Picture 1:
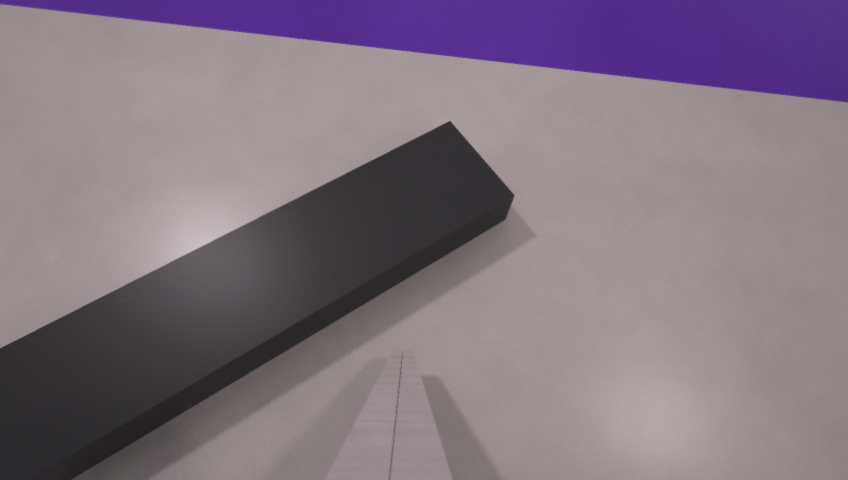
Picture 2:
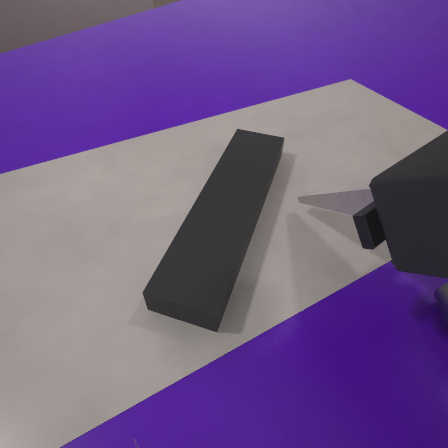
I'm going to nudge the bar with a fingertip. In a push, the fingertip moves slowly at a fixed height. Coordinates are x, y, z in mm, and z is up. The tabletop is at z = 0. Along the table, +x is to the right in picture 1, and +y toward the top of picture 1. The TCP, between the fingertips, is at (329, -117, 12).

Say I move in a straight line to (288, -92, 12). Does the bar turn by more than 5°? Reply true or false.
false

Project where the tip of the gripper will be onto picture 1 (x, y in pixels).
(281, 278)

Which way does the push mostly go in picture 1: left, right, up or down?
left
